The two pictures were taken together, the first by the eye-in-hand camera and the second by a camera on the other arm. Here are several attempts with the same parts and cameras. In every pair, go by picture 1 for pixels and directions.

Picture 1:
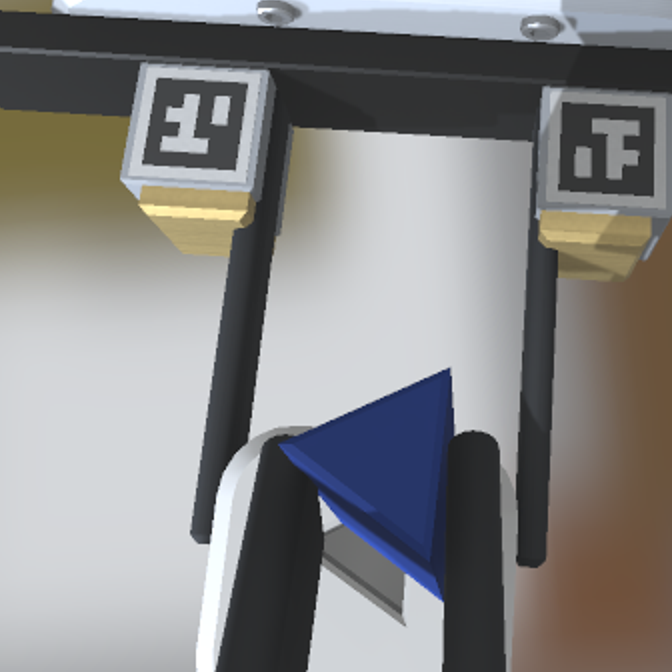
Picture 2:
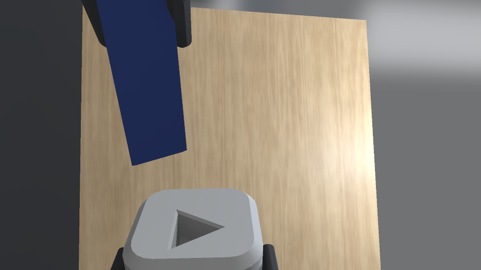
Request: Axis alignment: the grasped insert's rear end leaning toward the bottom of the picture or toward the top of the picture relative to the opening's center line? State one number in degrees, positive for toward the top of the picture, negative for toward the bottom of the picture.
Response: 6
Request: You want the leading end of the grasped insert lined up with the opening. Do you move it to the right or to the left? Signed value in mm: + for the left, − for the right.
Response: 5.8
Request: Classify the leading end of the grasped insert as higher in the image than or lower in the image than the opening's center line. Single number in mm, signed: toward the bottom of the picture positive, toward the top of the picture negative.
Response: -1.8
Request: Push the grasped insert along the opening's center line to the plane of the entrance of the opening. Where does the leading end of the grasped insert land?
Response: (423, 531)
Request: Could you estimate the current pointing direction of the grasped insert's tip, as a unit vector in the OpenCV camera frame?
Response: [0.00, 0.44, 0.90]

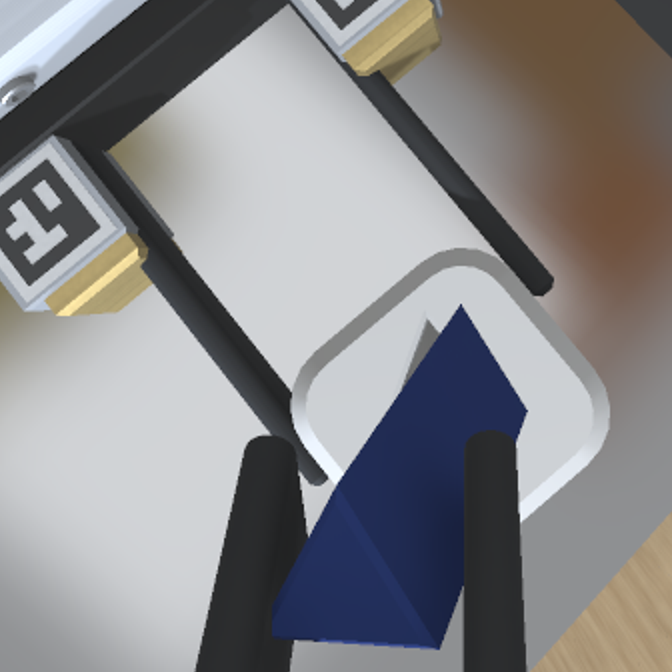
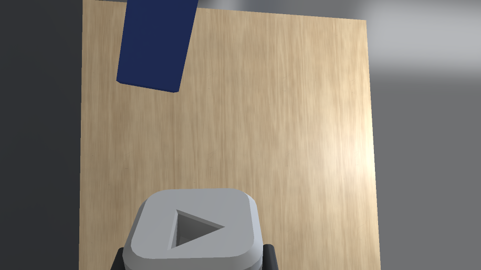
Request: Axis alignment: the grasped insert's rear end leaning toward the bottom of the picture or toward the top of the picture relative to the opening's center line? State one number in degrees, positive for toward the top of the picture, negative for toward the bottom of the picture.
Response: -14
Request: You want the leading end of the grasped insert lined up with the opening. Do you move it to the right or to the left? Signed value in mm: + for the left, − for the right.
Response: 4.4
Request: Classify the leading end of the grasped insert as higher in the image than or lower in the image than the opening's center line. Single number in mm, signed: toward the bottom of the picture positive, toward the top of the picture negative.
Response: -4.5
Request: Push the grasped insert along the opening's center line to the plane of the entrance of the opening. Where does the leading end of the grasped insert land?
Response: (471, 344)
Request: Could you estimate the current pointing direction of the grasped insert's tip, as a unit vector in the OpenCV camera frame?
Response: [0.19, -0.12, 0.98]

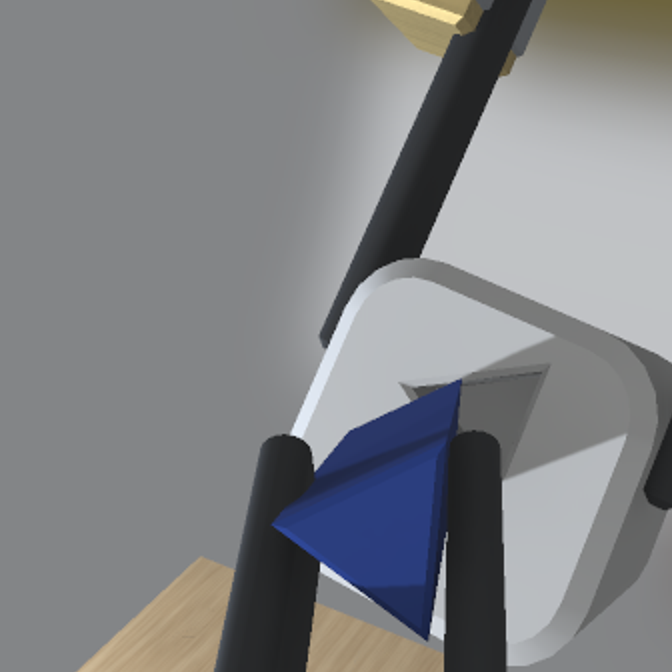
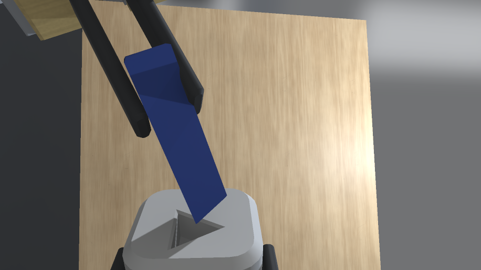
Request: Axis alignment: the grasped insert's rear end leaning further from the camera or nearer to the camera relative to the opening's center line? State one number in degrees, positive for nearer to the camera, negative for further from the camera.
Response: 15
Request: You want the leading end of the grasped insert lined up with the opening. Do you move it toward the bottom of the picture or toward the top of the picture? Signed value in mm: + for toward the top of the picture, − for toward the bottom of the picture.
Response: 1.5
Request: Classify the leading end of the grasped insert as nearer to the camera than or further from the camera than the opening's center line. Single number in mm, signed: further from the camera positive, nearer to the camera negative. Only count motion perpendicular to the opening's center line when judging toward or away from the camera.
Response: 4.8
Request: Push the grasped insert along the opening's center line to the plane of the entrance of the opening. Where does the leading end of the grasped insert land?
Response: (432, 436)
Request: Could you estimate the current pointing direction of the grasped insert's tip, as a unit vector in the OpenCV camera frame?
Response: [0.02, 0.13, 0.99]

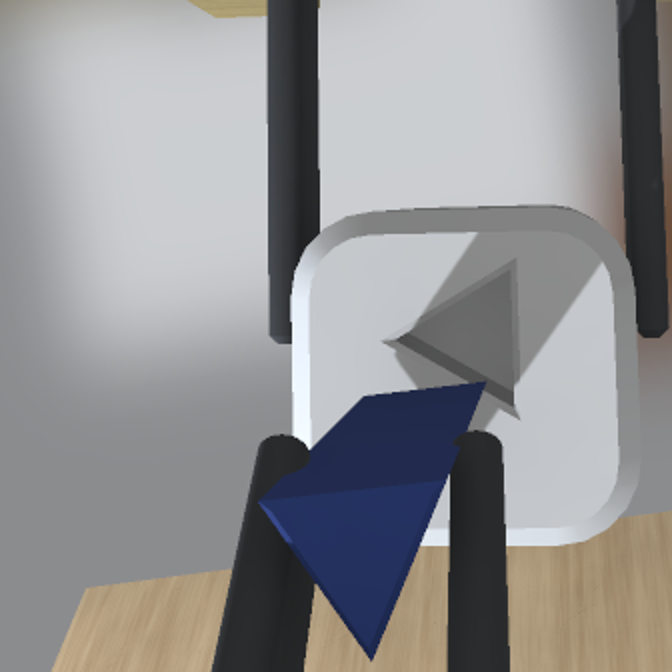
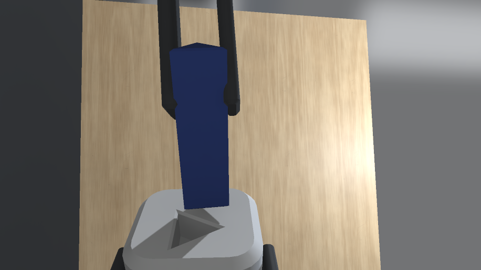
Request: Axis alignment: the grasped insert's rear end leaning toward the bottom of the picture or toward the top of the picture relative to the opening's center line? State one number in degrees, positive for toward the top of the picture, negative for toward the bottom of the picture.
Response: 0
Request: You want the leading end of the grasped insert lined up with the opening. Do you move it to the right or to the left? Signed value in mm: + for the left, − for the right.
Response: -3.9
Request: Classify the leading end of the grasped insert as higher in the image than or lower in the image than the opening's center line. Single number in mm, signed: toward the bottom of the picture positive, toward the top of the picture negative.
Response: 7.7
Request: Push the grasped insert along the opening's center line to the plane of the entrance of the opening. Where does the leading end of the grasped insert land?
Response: (433, 418)
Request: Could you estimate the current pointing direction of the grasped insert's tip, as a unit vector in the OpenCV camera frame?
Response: [0.08, 0.08, 0.99]
